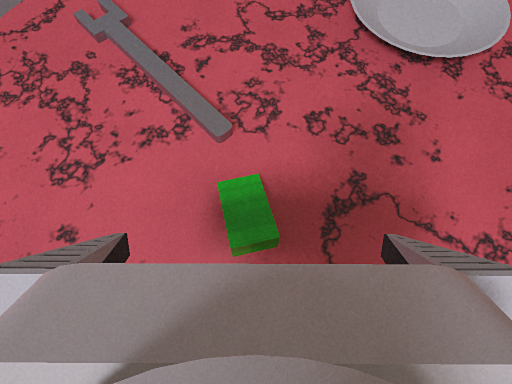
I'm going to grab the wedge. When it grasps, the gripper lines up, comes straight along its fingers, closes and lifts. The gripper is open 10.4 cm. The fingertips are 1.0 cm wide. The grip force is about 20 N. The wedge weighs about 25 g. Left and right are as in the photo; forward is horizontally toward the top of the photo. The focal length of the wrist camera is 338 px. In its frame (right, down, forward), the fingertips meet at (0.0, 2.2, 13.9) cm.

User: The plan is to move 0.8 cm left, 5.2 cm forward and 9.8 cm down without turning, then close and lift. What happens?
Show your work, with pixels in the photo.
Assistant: Open fingertips: (173, 211) and (314, 212)
Their height above the table: 0.9 cm
Way in: clear.
The fingers overlap it by 2.6 cm from their tips.
Width at the pads: 3.7 cm
Once gripped, the pads press on it head-on.
Weight: about 25 g
Center of mass: (248, 219)
The pads can hold that.
Answer: It's held firmly, and lifts cleanly.
